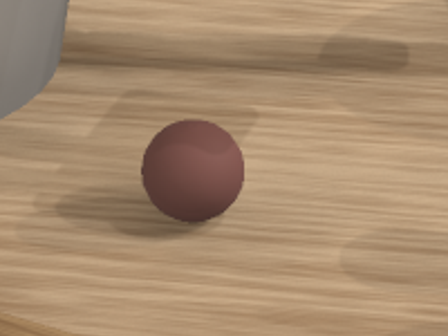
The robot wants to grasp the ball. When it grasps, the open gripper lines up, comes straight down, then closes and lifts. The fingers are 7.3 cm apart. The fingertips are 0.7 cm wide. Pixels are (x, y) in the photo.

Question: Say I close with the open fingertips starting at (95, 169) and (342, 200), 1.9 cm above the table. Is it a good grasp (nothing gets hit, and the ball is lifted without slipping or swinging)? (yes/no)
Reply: no
